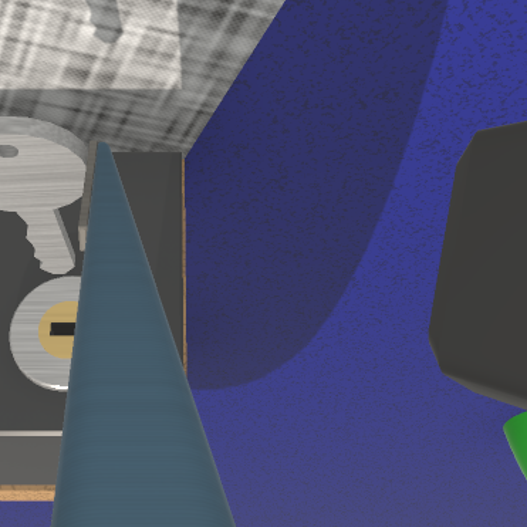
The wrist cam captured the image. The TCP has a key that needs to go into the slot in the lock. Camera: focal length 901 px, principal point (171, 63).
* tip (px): (59, 268)
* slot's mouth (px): (68, 329)
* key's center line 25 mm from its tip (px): (34, 207)
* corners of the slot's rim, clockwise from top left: (50, 322), (86, 322), (85, 335), (49, 335)
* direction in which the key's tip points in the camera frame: [0.09, 0.63, 0.77]
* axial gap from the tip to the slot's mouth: 0.023 m
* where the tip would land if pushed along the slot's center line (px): (69, 315)
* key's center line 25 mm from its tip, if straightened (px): (46, 206)

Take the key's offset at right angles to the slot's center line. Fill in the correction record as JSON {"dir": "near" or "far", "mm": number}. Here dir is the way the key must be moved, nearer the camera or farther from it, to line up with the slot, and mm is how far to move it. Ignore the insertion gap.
{"dir": "near", "mm": 3}

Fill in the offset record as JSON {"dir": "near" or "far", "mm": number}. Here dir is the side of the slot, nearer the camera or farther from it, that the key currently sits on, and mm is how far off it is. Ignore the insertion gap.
{"dir": "far", "mm": 3}

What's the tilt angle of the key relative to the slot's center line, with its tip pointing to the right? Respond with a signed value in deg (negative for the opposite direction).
5
